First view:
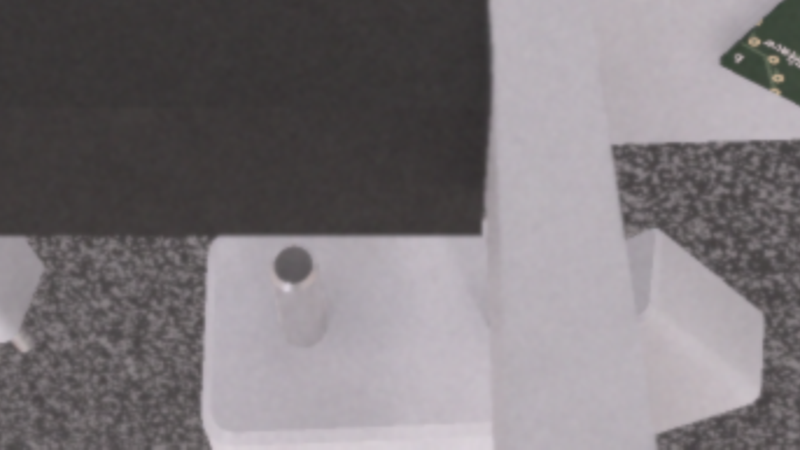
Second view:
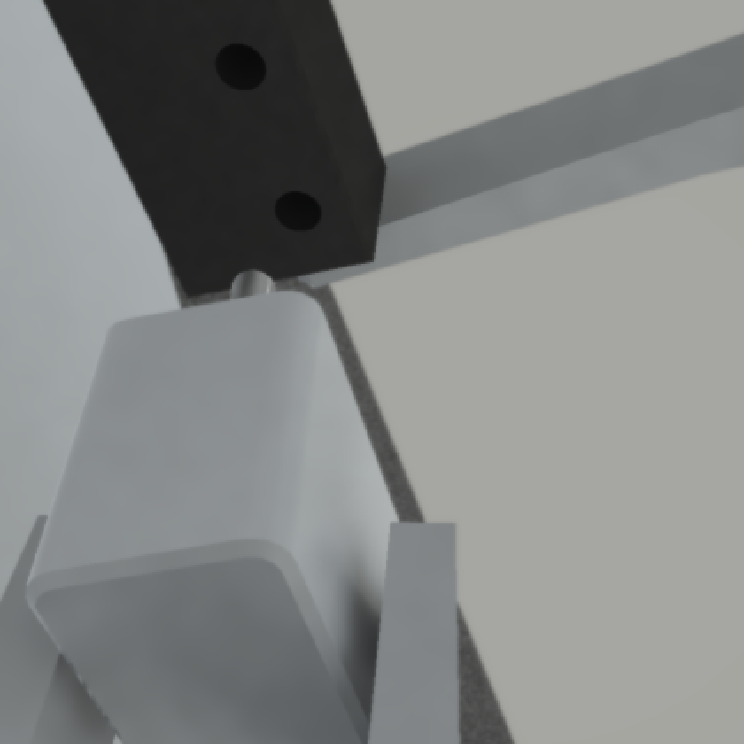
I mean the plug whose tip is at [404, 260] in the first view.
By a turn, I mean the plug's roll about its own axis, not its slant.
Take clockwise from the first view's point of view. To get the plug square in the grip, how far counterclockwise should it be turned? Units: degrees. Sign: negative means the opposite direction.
12
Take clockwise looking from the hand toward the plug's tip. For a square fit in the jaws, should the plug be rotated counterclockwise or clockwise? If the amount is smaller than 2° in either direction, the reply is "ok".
Clockwise
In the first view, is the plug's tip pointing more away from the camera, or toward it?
Toward
